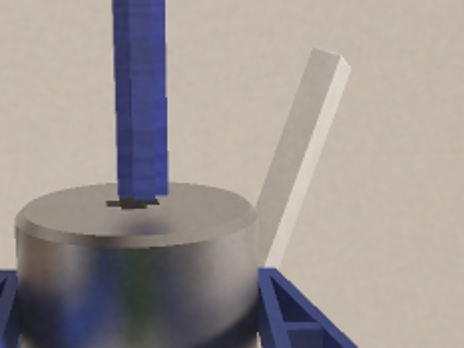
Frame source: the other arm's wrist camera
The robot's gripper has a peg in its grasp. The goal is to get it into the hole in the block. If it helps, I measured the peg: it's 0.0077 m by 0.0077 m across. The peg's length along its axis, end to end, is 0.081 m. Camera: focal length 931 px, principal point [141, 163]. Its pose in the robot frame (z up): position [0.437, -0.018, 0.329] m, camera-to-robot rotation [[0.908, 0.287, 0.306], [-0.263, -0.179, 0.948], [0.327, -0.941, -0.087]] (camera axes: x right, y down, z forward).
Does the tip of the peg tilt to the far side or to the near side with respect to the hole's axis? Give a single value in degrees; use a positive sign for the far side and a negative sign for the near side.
+1

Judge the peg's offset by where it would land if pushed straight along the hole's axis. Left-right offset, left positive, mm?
-1.6 mm

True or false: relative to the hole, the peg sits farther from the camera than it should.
False

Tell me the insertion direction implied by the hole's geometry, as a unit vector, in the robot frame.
[0.36, 0.00, -0.93]

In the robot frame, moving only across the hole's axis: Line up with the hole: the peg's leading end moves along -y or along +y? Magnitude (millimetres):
+y, 5.0 mm

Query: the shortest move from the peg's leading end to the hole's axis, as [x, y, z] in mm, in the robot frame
[-0.4, 5.0, -0.1]
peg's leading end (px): [142, 194]
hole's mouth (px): [132, 203]
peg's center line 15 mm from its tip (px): [140, 98]
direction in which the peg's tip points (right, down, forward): [0.02, 0.98, 0.20]
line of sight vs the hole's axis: 76°
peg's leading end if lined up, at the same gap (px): [132, 188]
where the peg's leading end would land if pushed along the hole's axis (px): [143, 209]
